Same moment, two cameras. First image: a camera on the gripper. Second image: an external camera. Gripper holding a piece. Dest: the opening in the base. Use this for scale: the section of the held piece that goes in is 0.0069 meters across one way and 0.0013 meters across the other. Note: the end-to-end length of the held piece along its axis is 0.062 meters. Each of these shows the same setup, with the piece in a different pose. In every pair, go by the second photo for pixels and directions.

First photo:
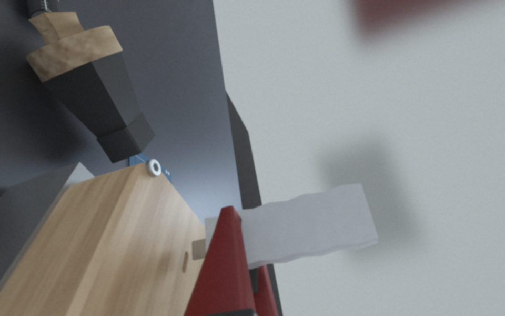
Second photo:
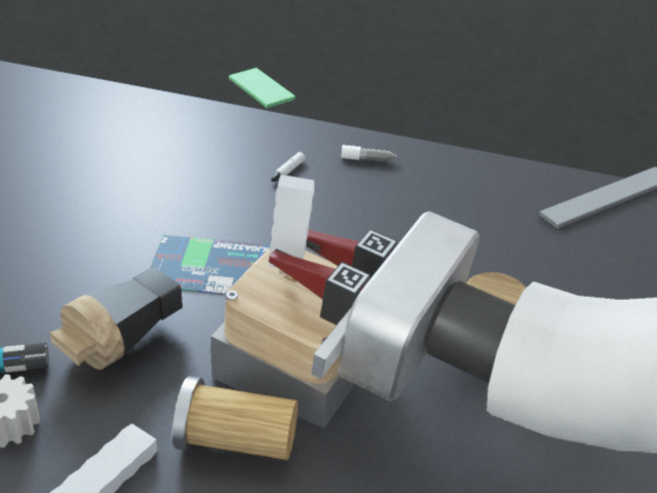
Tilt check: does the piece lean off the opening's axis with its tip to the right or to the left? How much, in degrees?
0°

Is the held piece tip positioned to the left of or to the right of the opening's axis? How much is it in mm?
left, 3.4 mm

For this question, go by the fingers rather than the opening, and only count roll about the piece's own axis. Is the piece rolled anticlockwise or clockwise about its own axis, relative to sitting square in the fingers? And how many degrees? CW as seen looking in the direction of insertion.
anticlockwise, 22°
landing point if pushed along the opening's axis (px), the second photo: (284, 278)

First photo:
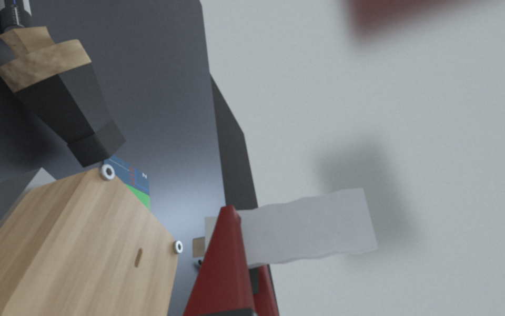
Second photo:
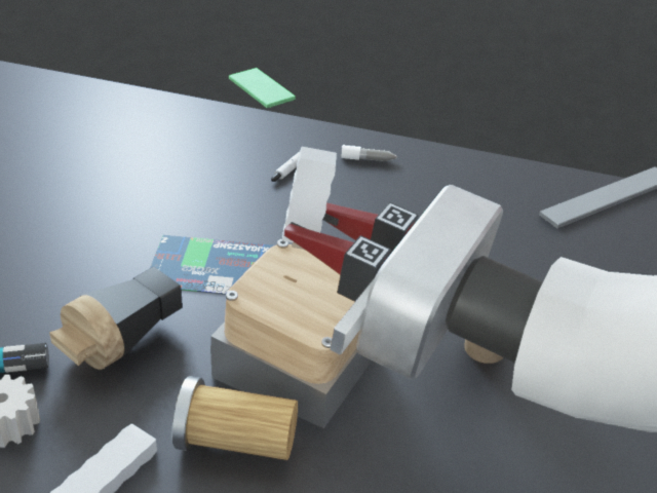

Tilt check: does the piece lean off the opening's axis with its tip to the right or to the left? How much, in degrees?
left, 4°

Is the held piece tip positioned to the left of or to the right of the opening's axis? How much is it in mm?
right, 1.8 mm

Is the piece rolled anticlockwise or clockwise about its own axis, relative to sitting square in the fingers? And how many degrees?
anticlockwise, 26°
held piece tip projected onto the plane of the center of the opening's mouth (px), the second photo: (293, 283)

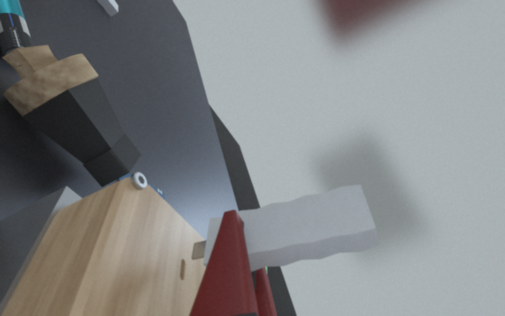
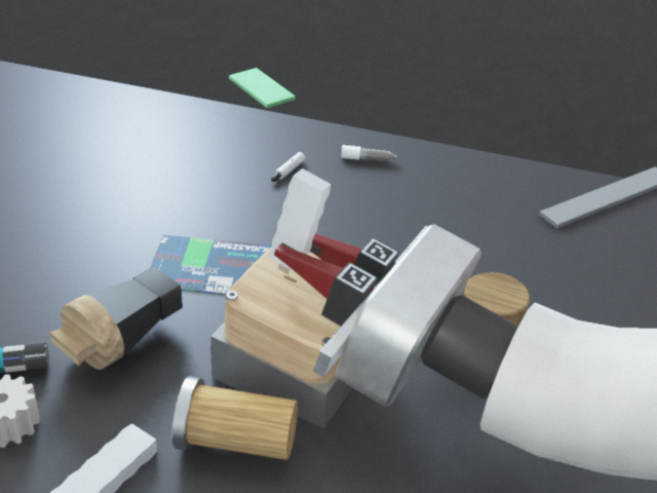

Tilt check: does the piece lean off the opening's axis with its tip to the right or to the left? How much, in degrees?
left, 8°

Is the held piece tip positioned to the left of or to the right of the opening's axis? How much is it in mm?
left, 4.4 mm

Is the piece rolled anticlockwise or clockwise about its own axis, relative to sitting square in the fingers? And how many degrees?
0°
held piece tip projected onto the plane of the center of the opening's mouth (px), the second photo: (282, 279)

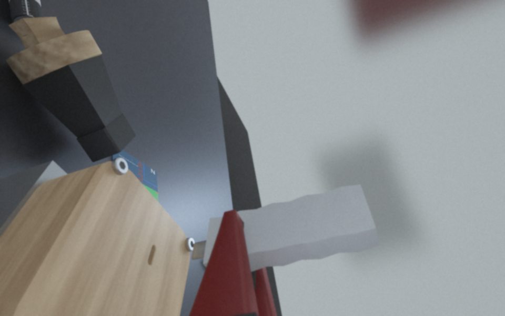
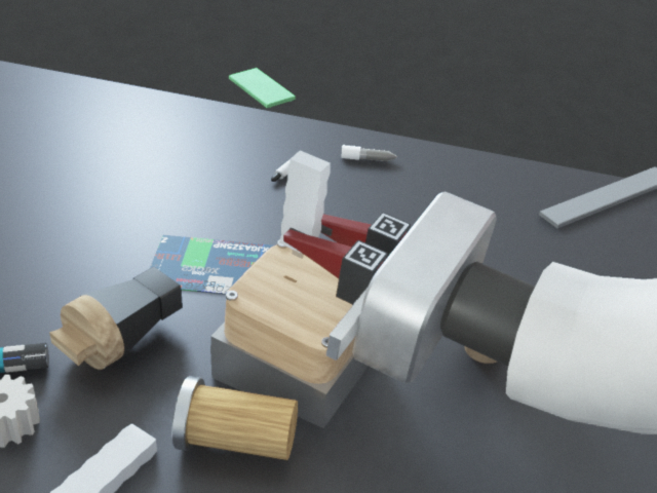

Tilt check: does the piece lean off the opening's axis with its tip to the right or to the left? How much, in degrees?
0°

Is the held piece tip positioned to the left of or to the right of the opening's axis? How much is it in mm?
right, 2.1 mm

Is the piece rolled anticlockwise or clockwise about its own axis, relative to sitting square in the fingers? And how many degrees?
0°
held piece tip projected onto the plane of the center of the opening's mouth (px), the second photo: (293, 280)

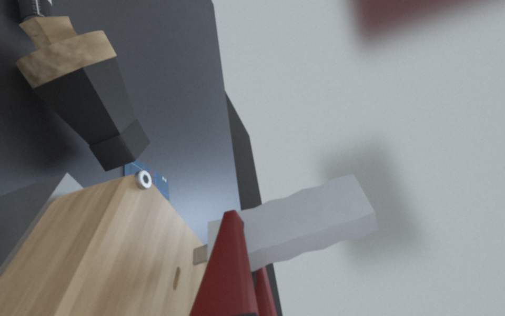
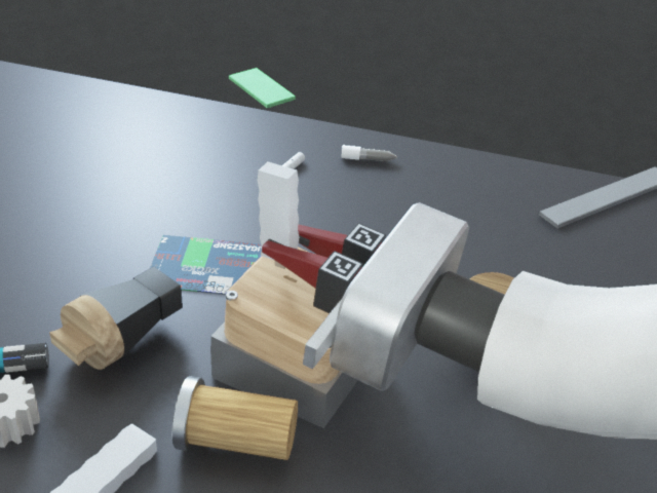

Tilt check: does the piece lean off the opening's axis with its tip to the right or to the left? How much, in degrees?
right, 7°

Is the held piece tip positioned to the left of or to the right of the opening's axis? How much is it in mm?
left, 6.4 mm

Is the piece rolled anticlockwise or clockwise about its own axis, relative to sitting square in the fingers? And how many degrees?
0°
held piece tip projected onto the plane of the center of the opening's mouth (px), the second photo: (279, 274)

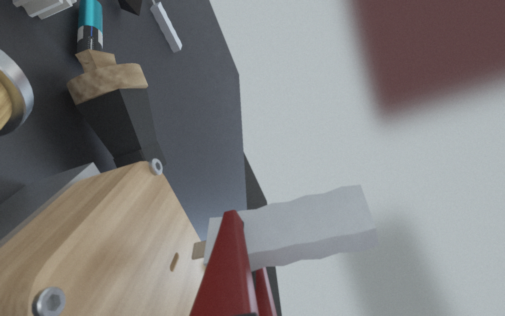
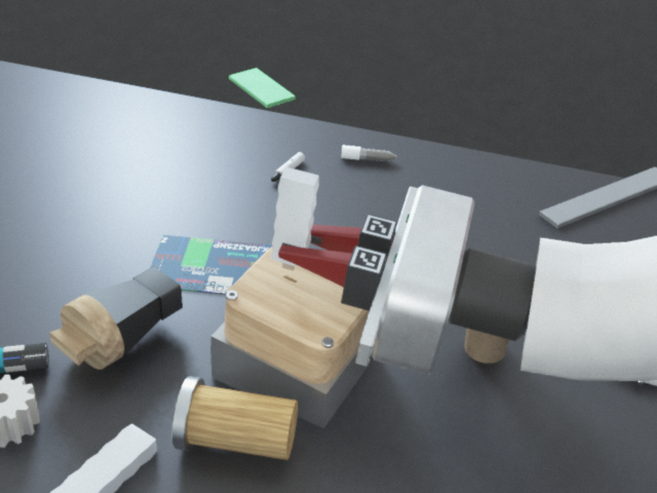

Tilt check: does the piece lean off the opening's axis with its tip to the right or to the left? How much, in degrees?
0°

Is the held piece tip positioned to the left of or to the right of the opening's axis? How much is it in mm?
left, 2.0 mm

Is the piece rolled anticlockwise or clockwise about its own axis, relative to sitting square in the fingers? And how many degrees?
0°
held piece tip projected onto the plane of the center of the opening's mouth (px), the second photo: (286, 279)
